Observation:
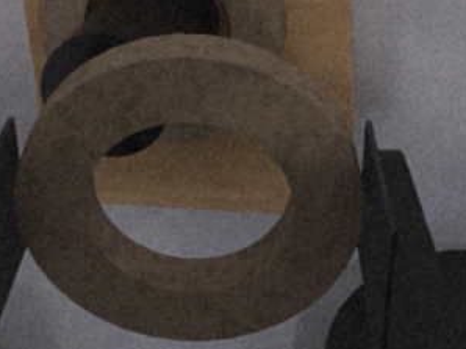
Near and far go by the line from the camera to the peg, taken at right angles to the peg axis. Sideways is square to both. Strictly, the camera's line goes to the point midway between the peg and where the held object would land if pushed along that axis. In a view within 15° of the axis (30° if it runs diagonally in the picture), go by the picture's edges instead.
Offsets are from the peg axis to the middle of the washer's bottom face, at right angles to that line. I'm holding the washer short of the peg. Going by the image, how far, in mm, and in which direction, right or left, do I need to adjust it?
16 mm, left
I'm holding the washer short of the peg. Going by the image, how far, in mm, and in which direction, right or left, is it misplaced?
16 mm, right
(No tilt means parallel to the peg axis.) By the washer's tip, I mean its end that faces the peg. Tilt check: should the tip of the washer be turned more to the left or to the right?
right
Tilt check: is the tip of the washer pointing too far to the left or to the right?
left
